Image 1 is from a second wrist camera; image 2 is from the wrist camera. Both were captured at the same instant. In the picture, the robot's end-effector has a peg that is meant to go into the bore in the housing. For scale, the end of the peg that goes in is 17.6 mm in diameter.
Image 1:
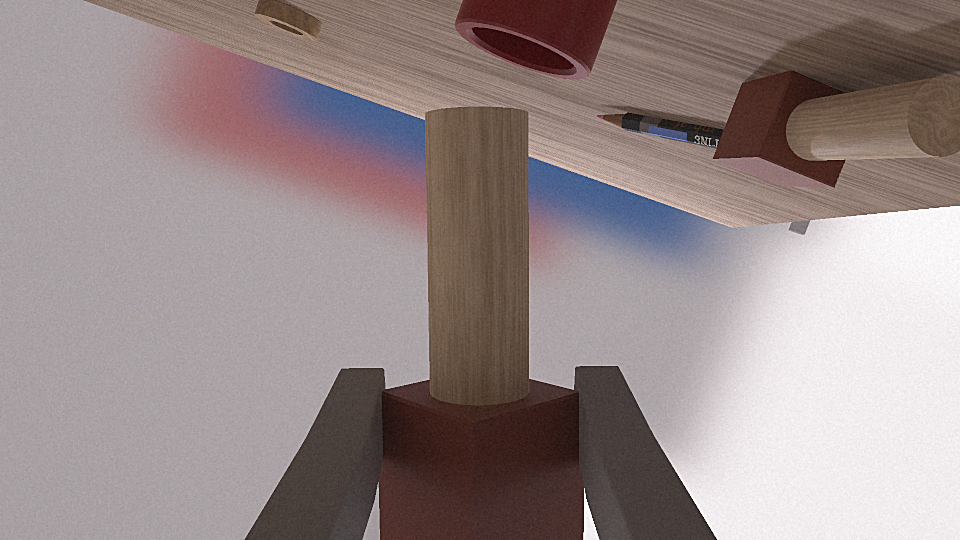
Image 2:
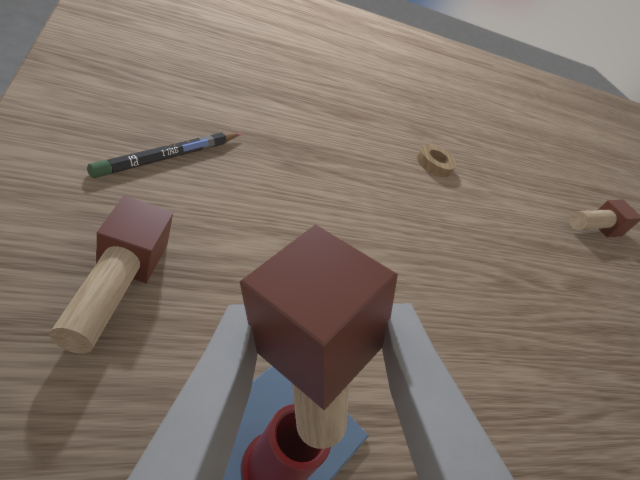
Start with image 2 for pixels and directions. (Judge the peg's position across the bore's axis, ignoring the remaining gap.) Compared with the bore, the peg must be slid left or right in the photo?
Left
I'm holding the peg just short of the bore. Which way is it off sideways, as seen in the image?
Right.
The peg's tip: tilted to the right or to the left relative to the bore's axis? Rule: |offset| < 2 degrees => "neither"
Right
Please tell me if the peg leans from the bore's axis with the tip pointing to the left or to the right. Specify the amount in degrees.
Right, 20.4 degrees
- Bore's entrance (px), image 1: (521, 52)
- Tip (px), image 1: (476, 113)
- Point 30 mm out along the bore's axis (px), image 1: (461, 220)
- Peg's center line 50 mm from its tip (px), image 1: (479, 401)
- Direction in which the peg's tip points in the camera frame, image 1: [-0.01, -1.00, -0.10]
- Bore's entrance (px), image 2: (300, 435)
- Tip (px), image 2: (321, 423)
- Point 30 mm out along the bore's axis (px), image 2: (329, 399)
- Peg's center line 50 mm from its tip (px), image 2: (320, 343)
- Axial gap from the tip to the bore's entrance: 12.1 mm
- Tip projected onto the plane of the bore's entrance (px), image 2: (310, 436)
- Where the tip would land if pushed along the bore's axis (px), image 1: (501, 45)
